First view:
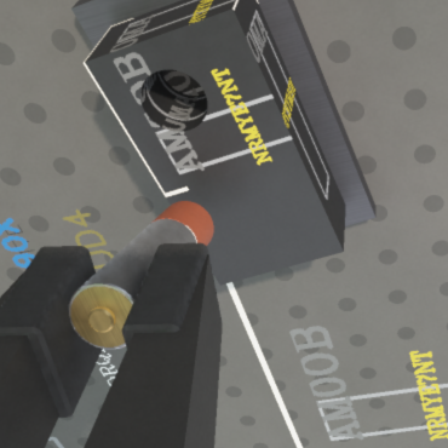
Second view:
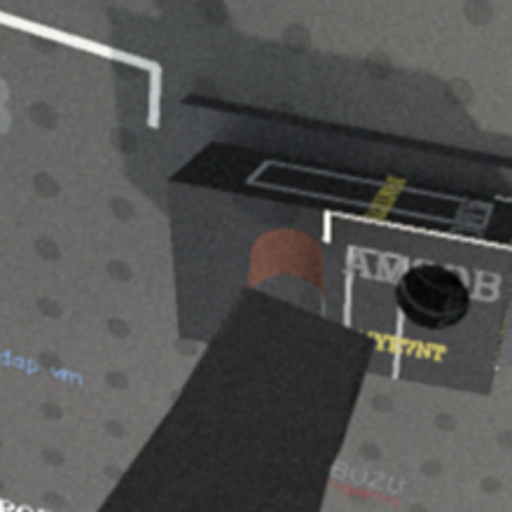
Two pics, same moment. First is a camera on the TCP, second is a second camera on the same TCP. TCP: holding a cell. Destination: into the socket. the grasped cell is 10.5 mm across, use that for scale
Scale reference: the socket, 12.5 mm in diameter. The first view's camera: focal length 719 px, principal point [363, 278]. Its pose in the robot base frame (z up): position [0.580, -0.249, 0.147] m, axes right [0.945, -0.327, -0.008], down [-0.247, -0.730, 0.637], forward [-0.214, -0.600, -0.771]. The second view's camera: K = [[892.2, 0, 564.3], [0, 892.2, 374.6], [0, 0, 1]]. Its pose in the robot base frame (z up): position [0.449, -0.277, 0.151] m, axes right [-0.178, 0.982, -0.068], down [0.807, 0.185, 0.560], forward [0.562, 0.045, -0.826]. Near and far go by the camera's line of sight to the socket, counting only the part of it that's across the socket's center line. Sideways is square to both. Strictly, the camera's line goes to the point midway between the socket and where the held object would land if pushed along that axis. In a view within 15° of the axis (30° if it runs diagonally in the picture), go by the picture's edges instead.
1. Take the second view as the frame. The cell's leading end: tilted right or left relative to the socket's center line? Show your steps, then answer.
Leading end at [286, 256]
10 mm back along its center line: [286, 294]
If it were straight, that would be at [264, 287]
The difference has a component of 22.7 px right
At about 7.25 px/mm, that's 22.7 / 7.25 = 3.1 mm
Its tail end leans asin(3.1 / 10) = 18° that way, so its leading end points left
=> left
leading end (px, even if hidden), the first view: [188, 226]
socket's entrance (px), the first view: [174, 101]
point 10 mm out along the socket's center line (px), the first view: [162, 126]
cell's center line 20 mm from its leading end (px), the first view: [156, 260]
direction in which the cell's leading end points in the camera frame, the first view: [0.04, -0.36, 0.93]
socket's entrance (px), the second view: [432, 297]
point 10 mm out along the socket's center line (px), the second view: [420, 328]
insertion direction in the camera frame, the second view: [0.07, -0.56, 0.83]
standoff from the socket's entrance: 7.8 mm
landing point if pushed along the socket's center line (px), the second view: [302, 234]
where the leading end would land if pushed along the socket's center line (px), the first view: [195, 204]
